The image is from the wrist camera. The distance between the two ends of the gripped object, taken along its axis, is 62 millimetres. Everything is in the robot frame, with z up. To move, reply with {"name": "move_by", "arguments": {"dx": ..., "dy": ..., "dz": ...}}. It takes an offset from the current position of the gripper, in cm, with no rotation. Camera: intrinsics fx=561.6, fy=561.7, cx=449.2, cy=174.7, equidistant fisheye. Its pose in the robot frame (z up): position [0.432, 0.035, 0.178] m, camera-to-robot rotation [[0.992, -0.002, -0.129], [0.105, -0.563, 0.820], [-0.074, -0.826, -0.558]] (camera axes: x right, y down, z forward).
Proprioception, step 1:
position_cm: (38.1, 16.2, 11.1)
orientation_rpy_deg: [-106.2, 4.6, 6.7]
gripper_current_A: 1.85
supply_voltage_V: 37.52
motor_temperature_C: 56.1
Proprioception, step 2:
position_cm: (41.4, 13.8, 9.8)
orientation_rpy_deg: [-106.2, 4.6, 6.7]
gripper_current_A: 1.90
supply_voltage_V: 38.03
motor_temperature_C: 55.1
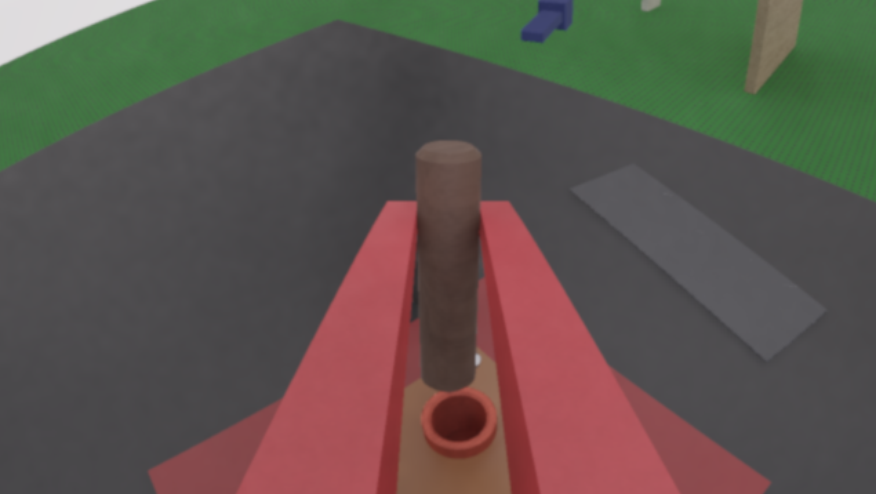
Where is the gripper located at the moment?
(41.4, 13.8, 9.8)
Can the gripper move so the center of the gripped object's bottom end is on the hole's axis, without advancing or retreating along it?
{"name": "move_by", "arguments": {"dx": 0.2, "dy": -0.1, "dz": 0.0}}
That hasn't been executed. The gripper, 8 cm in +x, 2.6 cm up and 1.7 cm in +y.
{"name": "move_by", "arguments": {"dx": 8.0, "dy": 1.7, "dz": 2.6}}
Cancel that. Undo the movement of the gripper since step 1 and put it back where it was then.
{"name": "move_by", "arguments": {"dx": -3.3, "dy": 2.4, "dz": 1.3}}
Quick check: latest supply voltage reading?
38.03 V
